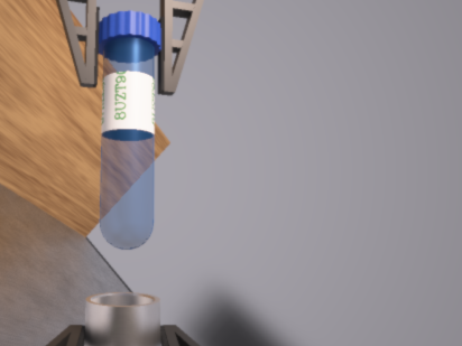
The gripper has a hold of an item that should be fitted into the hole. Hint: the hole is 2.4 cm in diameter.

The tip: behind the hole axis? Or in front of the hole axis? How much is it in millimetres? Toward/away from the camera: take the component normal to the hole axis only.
Can't tell exactly from this view: somewhere between 10 mm in front and 0 mm. I'd look again from closer, or from another side.
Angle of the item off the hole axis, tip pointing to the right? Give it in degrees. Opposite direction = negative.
-1
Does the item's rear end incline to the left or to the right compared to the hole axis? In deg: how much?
Right, 1°
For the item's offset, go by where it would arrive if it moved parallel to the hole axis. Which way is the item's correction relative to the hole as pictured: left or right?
Left
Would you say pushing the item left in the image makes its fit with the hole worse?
No
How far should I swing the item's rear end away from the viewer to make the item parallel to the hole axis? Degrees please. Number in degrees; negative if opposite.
0
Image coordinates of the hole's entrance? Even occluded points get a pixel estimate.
(123, 298)
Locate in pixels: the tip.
(126, 249)
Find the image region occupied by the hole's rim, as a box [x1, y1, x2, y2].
[92, 293, 153, 305]
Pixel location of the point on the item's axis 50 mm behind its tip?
(127, 125)
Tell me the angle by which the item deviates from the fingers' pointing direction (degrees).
0°
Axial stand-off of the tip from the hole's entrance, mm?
19 mm
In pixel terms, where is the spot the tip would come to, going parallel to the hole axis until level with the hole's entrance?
(126, 299)
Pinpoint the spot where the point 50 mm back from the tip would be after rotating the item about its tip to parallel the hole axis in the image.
(126, 125)
